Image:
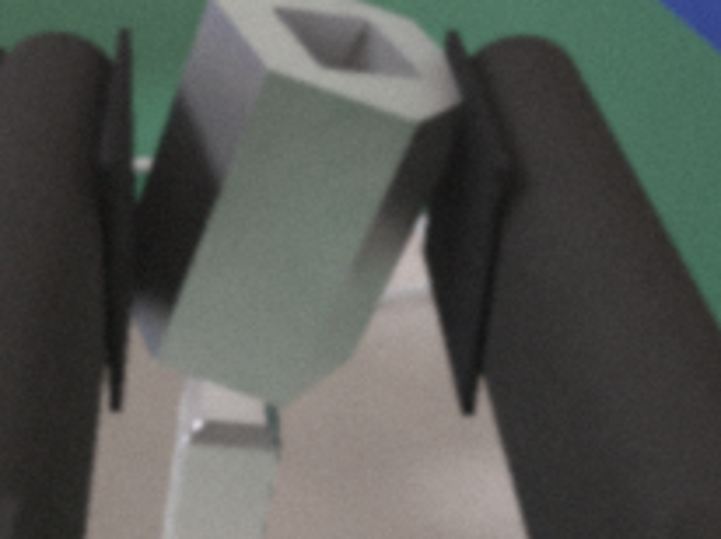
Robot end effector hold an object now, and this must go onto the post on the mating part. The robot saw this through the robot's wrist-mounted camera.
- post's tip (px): (233, 399)
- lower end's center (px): (231, 318)
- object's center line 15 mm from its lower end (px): (288, 182)
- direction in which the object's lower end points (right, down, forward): [-0.30, 0.84, 0.45]
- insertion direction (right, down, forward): [-0.10, 0.87, 0.48]
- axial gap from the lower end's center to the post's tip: 13.2 mm
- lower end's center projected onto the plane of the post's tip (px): (214, 427)
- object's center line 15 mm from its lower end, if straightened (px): (252, 177)
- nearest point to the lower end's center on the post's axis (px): (250, 292)

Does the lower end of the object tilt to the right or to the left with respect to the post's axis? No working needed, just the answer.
left

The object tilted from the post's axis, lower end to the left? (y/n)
yes

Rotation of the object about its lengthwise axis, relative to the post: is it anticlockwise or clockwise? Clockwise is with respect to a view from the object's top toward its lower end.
anticlockwise

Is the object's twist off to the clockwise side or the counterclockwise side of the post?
counterclockwise

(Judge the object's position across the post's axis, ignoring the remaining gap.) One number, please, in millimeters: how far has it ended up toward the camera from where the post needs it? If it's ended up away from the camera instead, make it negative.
+4.2 mm

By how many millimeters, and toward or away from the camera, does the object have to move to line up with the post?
4.2 mm away from the camera.

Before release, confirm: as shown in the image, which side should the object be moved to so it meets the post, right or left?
Right

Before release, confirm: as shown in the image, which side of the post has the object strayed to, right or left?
Left

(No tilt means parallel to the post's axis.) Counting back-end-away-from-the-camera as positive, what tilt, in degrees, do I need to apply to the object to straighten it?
-2 degrees
